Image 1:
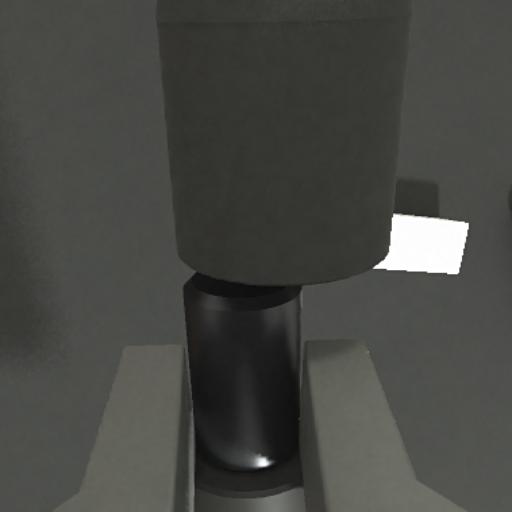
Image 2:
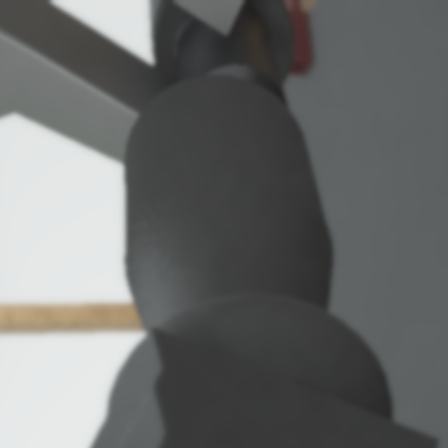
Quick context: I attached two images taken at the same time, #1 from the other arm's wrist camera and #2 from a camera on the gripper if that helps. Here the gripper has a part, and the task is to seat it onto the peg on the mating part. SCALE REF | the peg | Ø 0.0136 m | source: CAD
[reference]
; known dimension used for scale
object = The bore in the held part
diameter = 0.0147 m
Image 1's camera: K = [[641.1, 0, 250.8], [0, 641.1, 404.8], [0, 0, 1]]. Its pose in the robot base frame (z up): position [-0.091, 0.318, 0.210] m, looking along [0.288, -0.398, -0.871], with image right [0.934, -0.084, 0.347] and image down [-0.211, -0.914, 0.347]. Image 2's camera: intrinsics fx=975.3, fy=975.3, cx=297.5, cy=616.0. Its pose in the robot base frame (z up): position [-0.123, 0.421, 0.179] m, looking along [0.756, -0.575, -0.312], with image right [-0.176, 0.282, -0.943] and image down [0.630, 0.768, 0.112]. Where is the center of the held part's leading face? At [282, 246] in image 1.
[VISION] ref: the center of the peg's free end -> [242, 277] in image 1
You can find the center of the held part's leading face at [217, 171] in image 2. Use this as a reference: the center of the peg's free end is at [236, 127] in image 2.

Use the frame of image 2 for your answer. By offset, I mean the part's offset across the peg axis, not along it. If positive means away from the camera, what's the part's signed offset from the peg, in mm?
+3.3 mm
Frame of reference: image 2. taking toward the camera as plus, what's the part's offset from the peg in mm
-3.3 mm
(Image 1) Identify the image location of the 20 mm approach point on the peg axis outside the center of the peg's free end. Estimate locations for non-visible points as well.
[235, 80]
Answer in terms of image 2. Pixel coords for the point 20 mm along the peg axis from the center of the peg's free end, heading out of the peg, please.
[250, 210]
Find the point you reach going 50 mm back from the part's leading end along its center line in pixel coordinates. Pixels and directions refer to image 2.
[252, 437]
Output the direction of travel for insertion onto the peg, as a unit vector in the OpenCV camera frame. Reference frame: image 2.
[-0.12, -0.78, 0.62]
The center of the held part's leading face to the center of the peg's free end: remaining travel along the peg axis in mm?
3.7 mm
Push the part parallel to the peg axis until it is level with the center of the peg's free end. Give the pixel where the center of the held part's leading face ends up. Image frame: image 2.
[215, 157]
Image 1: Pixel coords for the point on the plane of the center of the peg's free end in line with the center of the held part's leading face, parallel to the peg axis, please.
[282, 278]
